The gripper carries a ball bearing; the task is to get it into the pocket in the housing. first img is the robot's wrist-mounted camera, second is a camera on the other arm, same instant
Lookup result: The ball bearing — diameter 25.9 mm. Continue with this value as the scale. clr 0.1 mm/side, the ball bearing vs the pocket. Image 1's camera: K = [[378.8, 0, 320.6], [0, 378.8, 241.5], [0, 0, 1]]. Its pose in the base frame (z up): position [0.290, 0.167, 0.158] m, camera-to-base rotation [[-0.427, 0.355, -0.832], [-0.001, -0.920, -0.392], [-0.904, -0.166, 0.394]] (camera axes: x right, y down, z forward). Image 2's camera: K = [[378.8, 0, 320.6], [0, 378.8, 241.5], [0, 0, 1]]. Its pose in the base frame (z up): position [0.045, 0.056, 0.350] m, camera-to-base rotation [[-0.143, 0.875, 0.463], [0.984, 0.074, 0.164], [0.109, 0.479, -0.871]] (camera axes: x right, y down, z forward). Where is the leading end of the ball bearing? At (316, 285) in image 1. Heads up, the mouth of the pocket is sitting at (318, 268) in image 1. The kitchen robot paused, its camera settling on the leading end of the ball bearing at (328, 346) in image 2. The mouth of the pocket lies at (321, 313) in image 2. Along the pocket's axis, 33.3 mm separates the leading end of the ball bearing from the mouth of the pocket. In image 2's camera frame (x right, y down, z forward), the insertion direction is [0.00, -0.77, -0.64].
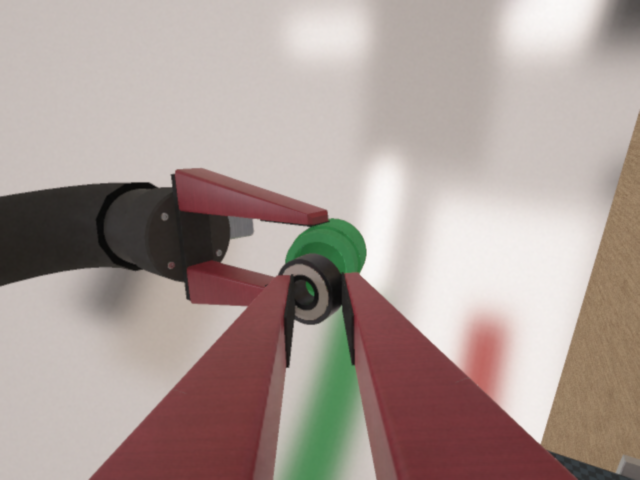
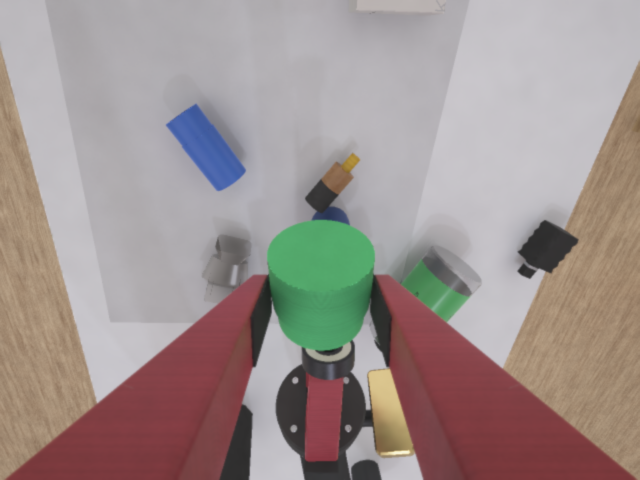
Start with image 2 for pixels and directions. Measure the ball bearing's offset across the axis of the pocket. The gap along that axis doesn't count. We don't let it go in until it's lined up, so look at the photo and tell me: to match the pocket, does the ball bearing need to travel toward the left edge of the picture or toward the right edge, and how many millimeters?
Toward the left edge, 3.3 mm
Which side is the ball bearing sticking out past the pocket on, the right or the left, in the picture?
right
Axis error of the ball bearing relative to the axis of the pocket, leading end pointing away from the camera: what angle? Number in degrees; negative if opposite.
17
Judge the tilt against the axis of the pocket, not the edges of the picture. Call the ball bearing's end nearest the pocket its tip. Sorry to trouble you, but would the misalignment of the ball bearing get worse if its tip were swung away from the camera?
Yes
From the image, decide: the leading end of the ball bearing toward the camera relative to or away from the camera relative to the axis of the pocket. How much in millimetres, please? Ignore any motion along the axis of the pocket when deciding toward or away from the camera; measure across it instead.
away, 7.8 mm
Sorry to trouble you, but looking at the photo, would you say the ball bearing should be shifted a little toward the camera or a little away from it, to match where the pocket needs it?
toward
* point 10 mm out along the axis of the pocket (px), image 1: (313, 274)
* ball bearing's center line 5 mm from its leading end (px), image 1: (309, 289)
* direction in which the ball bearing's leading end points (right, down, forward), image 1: [0.52, -0.20, 0.83]
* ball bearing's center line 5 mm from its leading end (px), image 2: (328, 354)
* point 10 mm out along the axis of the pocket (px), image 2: (321, 329)
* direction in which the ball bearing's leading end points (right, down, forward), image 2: [-0.01, -0.92, -0.38]
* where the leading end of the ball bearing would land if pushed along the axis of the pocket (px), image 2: (329, 299)
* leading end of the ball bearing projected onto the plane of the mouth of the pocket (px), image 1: (334, 262)
